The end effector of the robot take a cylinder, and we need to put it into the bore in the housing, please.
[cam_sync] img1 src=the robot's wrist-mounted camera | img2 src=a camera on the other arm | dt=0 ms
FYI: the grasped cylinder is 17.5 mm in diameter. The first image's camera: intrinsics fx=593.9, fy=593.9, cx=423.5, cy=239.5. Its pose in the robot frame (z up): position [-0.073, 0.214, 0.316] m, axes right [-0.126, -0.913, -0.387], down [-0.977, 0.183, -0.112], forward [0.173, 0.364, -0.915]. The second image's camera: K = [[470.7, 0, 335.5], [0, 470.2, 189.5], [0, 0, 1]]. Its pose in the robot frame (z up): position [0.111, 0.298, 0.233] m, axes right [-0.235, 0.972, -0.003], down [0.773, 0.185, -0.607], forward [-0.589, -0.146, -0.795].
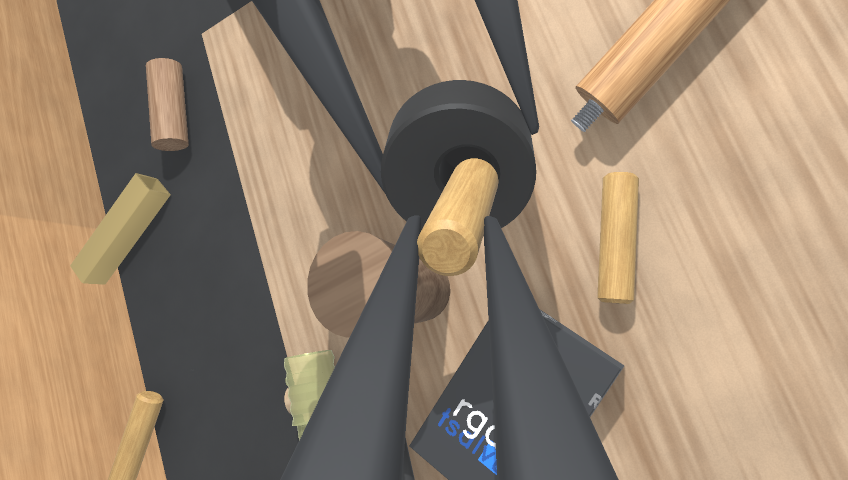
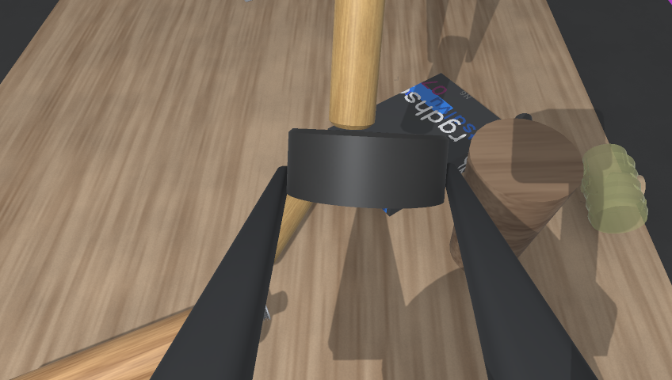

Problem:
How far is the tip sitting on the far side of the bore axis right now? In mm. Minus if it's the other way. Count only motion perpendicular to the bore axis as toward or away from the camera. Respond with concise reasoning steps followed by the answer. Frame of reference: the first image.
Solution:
The first image: tip at (475, 179), bore at (466, 174)
The second image: tip at (351, 125), bore at (357, 131)
Let g be the gap along the axis, d the offset away from the first image's camera, and s the offset to the right in the first image
s ≈ 3.3 mm
In the first image it looks 1.8 mm out along the axis: 0.49 g + 0.87 d - 0.01 s = 1.8
In the second image it looks 2.1 mm out along the axis: 1.0 g = 2.1
Solving: g = 2.1 mm, d = 0.9 mm
=> 0.9
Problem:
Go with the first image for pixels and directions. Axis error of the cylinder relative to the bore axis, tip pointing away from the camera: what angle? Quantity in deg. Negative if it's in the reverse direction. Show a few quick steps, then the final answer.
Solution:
If it were straight, the cylinder would be seen about 30° from end-on
It's seen about 19° from end-on
Its rear end leans 30 - 19 = 11° towards the camera, so its tip points away from the camera
=> 11
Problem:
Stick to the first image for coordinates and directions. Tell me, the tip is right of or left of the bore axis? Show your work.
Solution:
Tip at (475, 179), bore at (466, 174)
Gap along the axis ≈ 2.1 mm
Pushed straight in, it lands at (475, 176)
Its miss has a component of 8.7 px right
Scale that way ≈ 2.65 px/mm
Offset = 8.7 / 2.65 = 3.3 mm
=> Right
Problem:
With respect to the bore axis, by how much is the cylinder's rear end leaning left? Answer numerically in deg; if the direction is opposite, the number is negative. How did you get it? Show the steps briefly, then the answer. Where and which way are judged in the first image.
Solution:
Tip at (475, 179)
50 mm back along its center line: (454, 230)
If it were straight, that would be at (474, 260)
The difference has a component of 20.8 px left
At about 3.29 px/mm, that's 20.8 / 3.29 = 6.3 mm
Its rear end leans asin(6.3 / 50) = 7° that way, so its tip points right
=> 7
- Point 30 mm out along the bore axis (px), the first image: (465, 218)
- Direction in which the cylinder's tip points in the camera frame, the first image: [0.20, -0.40, 0.89]
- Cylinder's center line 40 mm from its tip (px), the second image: (359, 13)
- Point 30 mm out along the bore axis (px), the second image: (362, 49)
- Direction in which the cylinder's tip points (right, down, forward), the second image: [-0.06, 0.93, 0.36]
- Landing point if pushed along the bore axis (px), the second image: (351, 131)
